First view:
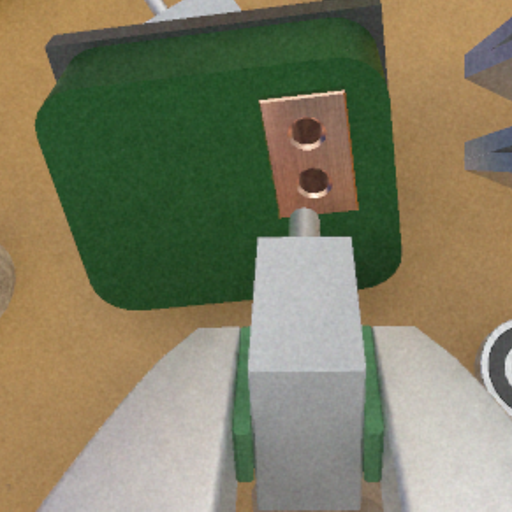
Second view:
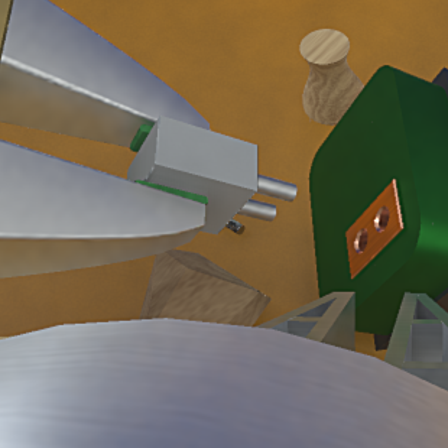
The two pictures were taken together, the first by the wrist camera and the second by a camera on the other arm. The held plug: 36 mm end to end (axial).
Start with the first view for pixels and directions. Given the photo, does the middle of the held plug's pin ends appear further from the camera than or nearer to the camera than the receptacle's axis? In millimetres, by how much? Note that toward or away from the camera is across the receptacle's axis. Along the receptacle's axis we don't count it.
nearer, 0.6 mm
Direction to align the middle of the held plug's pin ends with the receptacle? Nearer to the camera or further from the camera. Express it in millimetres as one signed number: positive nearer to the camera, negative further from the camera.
-0.6
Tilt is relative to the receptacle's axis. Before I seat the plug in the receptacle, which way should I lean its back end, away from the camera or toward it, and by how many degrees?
Away from the camera, by 2 degrees.
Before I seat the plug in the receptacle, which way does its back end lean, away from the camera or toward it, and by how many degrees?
Toward the camera, by 2 degrees.
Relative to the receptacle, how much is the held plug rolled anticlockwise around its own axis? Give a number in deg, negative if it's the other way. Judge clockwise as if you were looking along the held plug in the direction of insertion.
-6
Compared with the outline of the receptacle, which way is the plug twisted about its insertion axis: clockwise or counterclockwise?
It's twisted clockwise.
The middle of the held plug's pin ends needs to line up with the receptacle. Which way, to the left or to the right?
right
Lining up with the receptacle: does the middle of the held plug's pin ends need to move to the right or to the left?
right
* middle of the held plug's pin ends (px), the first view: (304, 249)
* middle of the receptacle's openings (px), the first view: (310, 158)
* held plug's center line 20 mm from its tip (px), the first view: (306, 343)
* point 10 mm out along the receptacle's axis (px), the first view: (311, 188)
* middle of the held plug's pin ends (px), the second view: (282, 203)
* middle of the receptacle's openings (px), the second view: (371, 230)
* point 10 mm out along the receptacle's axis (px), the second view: (340, 223)
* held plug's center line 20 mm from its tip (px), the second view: (207, 183)
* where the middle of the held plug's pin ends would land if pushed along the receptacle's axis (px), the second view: (372, 224)
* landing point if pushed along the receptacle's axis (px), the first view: (302, 156)
